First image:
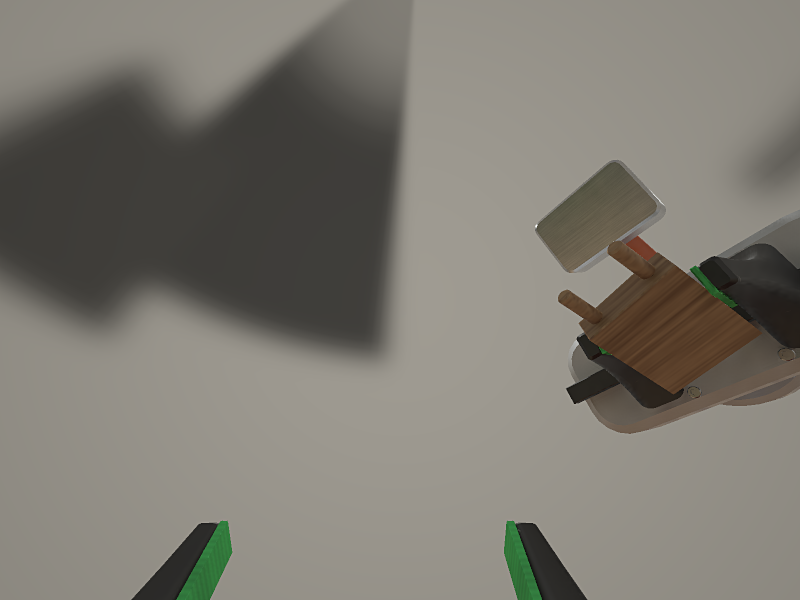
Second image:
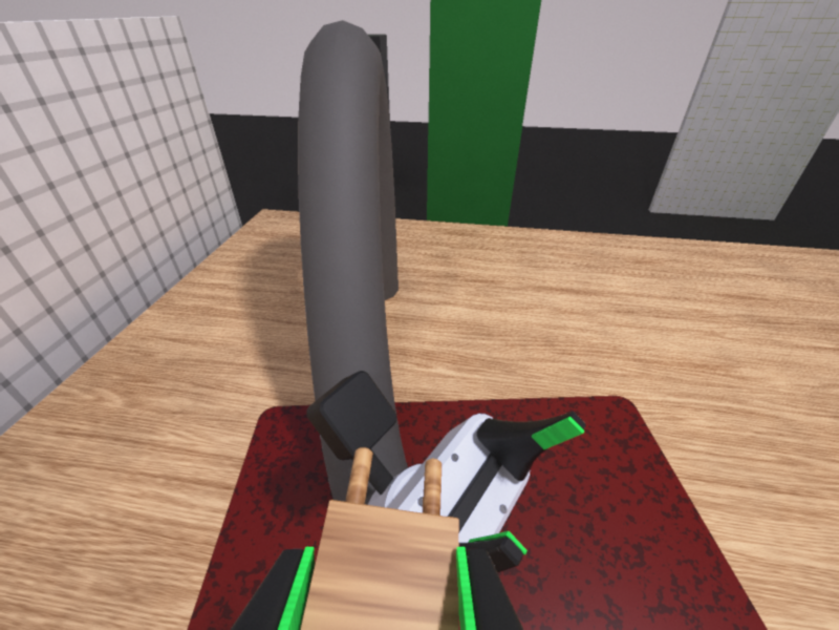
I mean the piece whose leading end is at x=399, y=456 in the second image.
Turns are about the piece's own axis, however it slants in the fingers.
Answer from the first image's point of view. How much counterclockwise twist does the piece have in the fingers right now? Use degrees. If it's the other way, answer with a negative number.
11
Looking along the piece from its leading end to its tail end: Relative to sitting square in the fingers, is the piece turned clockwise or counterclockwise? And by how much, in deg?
Counterclockwise, 11°
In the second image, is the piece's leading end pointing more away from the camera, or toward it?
Away
